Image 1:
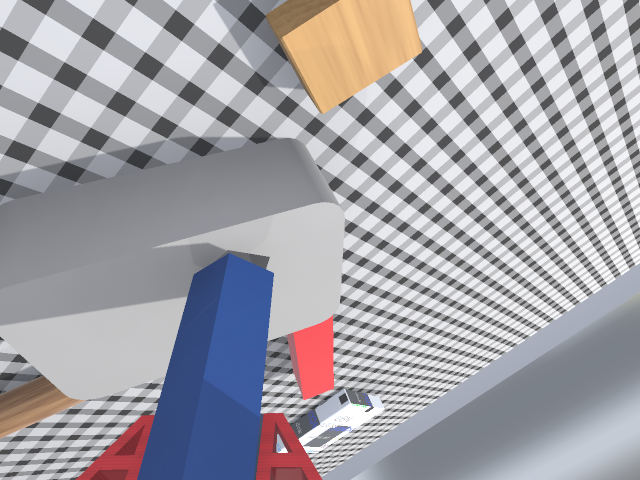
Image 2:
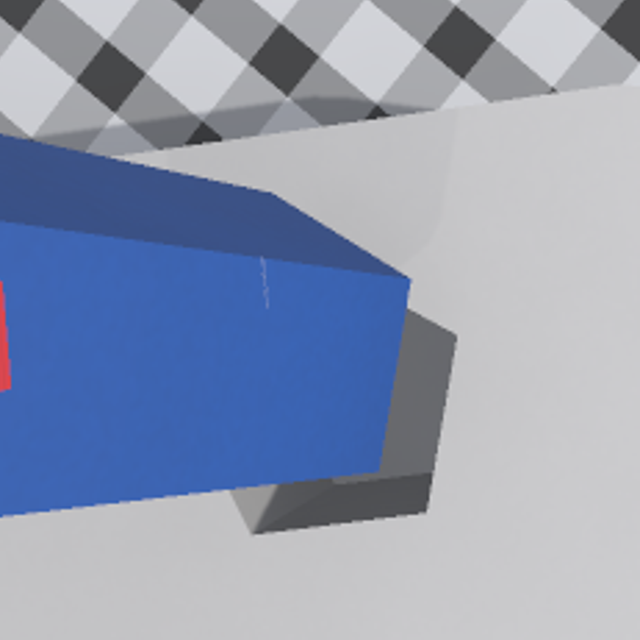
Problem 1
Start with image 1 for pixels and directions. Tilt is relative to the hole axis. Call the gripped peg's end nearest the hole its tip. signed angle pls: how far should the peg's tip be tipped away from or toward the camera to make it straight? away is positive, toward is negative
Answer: -8°
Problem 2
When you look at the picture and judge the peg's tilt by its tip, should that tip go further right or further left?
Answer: The tip should go further left.
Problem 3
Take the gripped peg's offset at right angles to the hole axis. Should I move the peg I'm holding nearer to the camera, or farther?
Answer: I should move it farther.
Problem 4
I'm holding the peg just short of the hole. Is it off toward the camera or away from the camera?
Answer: It's off toward the camera.
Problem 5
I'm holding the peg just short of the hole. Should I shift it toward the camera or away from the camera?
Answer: I should shift it away from the camera.
